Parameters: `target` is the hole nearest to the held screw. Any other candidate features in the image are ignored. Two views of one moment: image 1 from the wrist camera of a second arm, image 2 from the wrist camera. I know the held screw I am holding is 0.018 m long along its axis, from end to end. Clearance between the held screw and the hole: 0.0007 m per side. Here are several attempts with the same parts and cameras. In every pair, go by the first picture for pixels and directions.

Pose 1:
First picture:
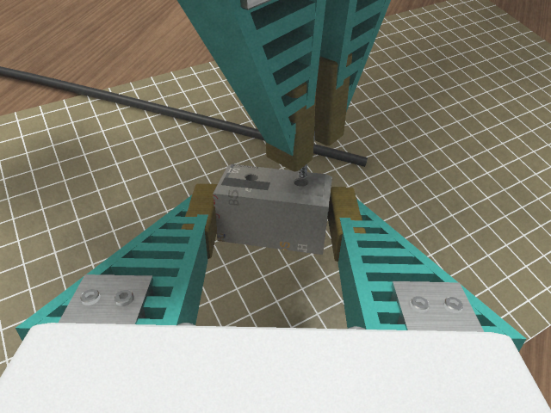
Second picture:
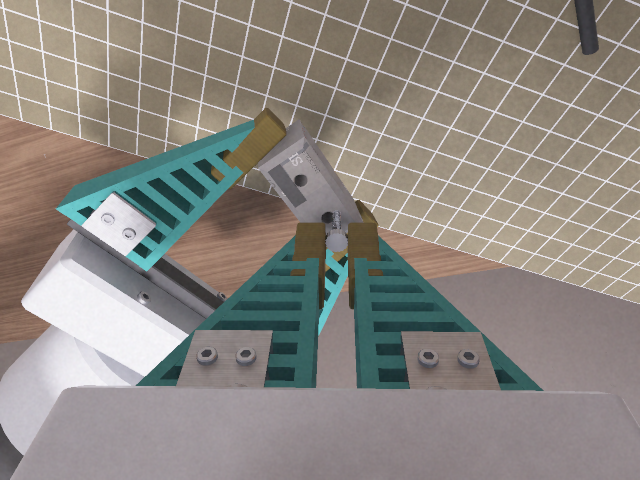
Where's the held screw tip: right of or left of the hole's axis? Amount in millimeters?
0.5 mm right

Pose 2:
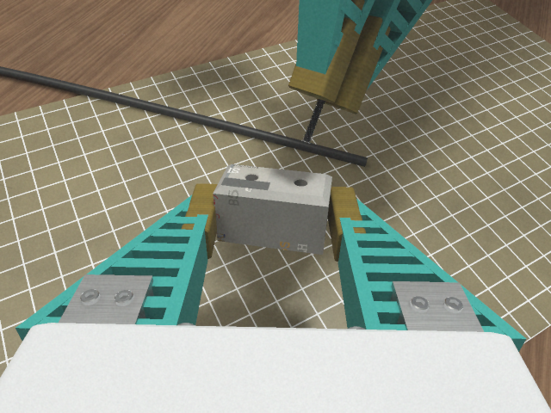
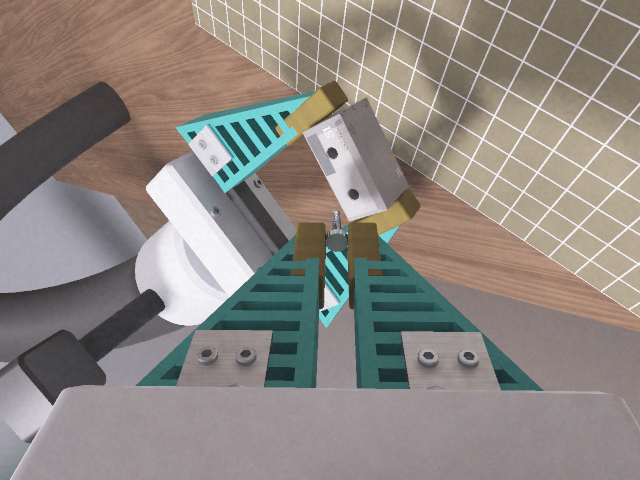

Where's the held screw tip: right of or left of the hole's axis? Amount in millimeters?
0.8 mm right
